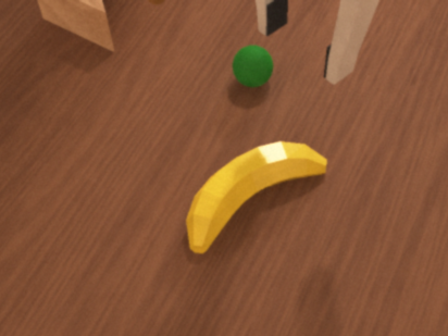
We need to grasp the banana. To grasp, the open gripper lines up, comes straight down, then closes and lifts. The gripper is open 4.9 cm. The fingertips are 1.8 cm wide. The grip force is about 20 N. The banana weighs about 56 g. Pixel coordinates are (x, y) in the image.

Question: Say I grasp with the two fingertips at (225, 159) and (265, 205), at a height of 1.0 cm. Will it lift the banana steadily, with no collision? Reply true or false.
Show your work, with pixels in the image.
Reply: Way in: clear.
The fingers overlap it by 1.7 cm from their tips.
Width at the pads: 3.2 cm
Once gripped, the pads press on it head-on.
Weight: about 56 g
Center of mass: (248, 182), 0.5 cm horizontally from the middle of where it's gripped
The pads can hold that.
Answer: true
